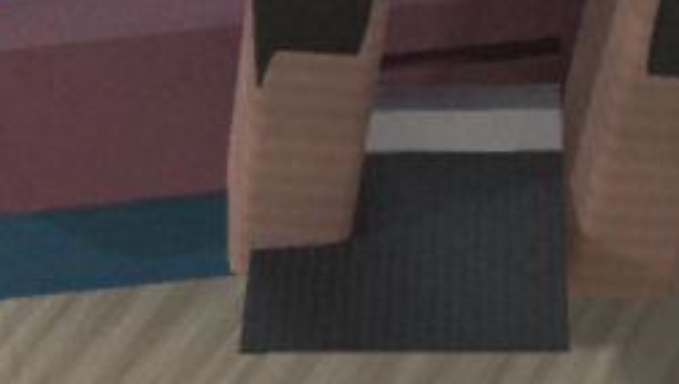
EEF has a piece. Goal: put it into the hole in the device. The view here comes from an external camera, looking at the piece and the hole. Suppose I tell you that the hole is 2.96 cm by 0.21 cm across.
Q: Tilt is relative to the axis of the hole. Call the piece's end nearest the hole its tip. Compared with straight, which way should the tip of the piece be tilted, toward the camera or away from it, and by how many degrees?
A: Away from the camera, 3°
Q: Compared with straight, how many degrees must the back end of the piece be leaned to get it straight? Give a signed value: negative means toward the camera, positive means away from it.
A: -3°
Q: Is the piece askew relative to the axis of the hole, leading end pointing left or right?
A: right
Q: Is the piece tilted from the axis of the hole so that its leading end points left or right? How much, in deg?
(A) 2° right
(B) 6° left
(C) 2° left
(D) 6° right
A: D
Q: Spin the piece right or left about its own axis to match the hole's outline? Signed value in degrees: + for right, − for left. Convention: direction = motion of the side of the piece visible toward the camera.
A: -3
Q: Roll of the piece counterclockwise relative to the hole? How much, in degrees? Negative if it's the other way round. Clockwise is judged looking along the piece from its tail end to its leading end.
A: -3
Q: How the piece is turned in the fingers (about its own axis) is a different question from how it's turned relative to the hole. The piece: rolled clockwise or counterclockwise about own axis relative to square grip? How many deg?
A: counterclockwise, 10°
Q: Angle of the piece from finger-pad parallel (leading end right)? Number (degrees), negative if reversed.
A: +6
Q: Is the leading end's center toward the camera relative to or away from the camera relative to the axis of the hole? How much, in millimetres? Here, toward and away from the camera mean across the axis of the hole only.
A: away, 2 mm
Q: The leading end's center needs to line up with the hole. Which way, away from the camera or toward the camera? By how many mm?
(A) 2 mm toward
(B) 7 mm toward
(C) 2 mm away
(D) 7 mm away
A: A
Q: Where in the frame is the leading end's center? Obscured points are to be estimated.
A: (414, 90)
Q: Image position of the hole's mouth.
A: (411, 63)
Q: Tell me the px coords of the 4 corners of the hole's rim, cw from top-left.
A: (260, 70), (560, 38), (561, 56), (263, 88)
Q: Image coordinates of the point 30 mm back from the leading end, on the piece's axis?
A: (405, 297)
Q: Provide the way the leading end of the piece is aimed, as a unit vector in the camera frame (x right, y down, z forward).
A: [0.06, -0.61, 0.79]
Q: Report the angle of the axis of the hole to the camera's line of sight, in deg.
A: 34°
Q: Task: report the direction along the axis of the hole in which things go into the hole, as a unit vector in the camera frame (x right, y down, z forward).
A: [-0.02, -0.56, 0.83]
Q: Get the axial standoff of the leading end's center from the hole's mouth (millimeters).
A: 2 mm
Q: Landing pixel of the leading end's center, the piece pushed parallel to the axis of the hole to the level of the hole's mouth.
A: (413, 81)
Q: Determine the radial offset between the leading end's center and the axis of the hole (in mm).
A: 2 mm
